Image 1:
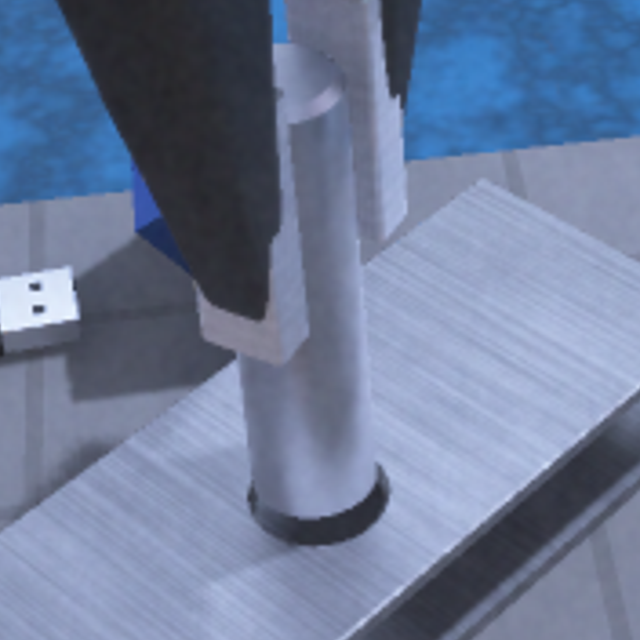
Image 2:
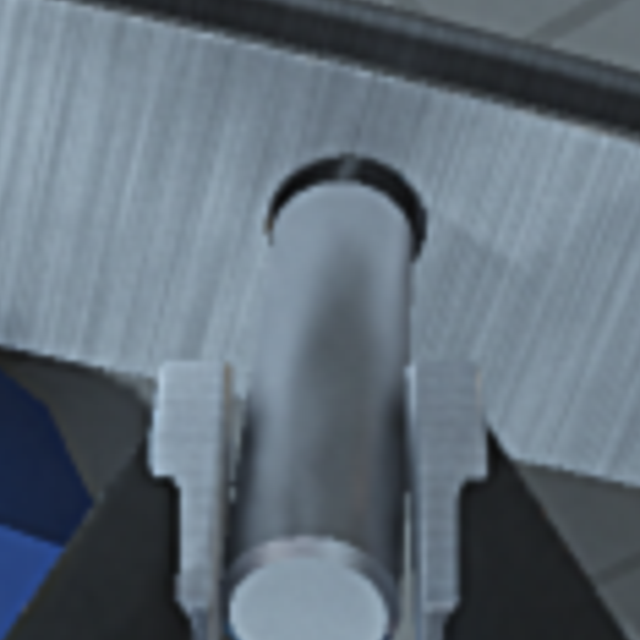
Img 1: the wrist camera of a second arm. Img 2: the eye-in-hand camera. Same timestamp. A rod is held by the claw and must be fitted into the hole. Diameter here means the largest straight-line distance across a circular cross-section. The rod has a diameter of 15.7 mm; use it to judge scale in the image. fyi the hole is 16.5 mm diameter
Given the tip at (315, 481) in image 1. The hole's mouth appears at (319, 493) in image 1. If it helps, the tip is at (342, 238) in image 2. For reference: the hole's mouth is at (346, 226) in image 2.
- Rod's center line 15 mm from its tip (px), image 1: (306, 391)
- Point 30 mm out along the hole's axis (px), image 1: (300, 318)
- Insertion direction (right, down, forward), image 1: [0.06, 0.73, 0.68]
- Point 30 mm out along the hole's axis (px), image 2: (349, 378)
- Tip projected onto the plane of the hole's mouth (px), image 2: (342, 231)
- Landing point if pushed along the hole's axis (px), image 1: (316, 488)
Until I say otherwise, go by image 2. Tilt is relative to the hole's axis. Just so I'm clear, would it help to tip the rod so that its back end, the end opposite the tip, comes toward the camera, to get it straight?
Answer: Yes
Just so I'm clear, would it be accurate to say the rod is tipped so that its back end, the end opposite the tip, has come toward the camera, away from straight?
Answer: No
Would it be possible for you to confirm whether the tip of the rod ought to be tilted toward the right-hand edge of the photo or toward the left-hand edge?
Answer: It ought to be tilted toward the left-hand edge.
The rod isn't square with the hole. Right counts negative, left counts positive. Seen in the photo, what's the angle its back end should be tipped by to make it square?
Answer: -3.1°
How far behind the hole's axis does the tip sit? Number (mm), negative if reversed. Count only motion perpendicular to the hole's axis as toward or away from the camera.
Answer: 0.7
